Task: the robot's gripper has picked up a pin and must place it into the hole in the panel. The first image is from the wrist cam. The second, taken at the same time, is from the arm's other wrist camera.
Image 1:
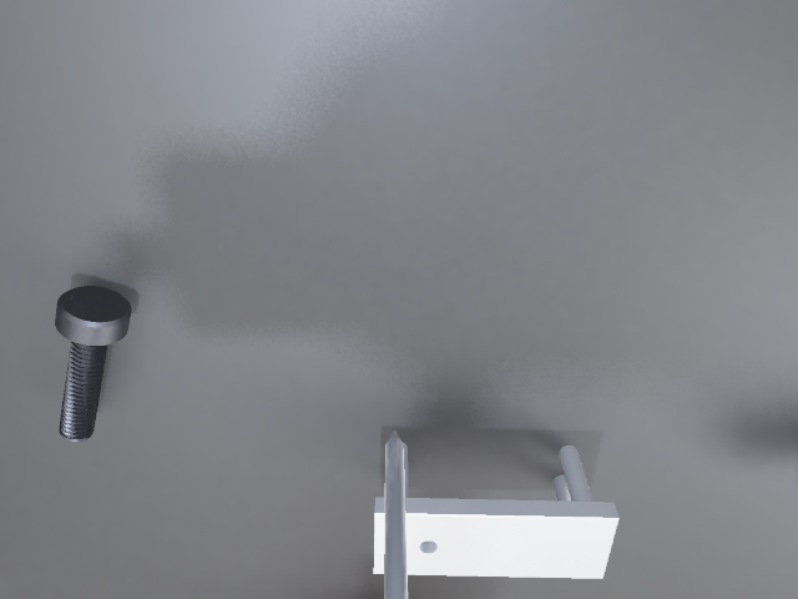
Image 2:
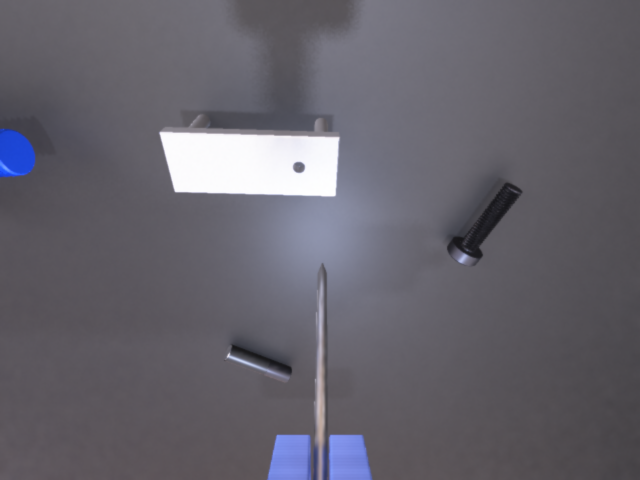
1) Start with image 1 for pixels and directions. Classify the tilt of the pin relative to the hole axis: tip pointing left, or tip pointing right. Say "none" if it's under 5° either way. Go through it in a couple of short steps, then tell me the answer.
Tip at x=394, y=430
30 mm back along its center line: x=395, y=535
If it were straight, that would be at x=393, y=551
The difference has a component of 2.8 px right
At about 6.03 px/mm, that's 2.8 / 6.03 = 0.5 mm
Its back end leans asin(0.5 / 30) = 1° that way, so its tip points left
Answer: none
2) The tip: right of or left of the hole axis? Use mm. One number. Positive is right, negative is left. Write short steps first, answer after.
Tip at x=394, y=430, hole at x=428, y=547
Gap along the axis ≈ 3.6 mm
Pushed straight in, it lands at x=394, y=419
Its miss has a component of 31.1 px left
Scale that way ≈ 4.53 px/mm
Offset = 31.1 / 4.53 = 6.9 mm
Answer: -6.9
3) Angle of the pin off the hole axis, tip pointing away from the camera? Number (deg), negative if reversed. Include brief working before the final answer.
If it were straight, the pin would be seen about 41° from end-on
It's seen about 34° from end-on
Its back end leans 41 - 34 = 7° toward the camera, so its tip points away from the camera
Answer: 7
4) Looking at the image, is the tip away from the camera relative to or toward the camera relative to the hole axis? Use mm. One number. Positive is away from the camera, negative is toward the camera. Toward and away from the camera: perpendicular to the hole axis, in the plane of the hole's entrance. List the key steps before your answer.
Image 1: tip at x=394, y=430, hole at x=428, y=547
Image 2: tip at x=322, y=263, hole at x=299, y=167
Let g be the gap along the axis, d the offset away from image 1's camera, and s the offset to the right in image 1
s ≈ -6.9 mm
In image 1 it looks -22.5 mm out along the axis: 0.77 g + 0.64 d + 0.02 s = -22.5
In image 2 it looks 35.2 mm out along the axis: 0.44 g - 0.89 d + 0.15 s = 35.2
Solving: g = 3.4 mm, d = -39.0 mm
Answer: -39.0
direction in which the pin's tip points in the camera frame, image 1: [-0.01, -0.41, 0.91]
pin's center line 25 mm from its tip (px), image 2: x=321, y=318
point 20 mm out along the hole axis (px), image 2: x=295, y=198
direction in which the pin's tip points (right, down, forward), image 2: [0.01, -0.70, 0.71]
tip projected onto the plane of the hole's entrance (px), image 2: x=322, y=257
